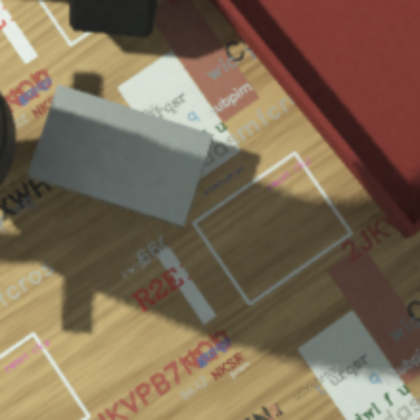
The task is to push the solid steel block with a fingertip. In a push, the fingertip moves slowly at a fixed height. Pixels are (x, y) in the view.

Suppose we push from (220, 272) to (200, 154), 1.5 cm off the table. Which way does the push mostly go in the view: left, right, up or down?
up

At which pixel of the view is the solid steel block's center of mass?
(121, 157)

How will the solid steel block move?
It slides, and turns counterclockwise by about 15° (seen from above).
